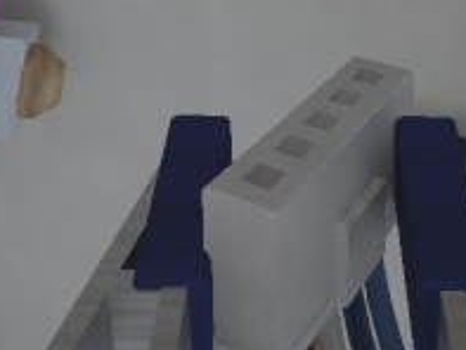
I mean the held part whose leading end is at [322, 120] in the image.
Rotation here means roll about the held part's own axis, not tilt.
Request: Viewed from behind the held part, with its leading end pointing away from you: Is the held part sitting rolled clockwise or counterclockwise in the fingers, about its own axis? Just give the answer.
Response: Counterclockwise
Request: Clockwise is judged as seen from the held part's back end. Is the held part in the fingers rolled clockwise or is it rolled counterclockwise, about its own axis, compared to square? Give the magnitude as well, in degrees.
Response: 30° counterclockwise
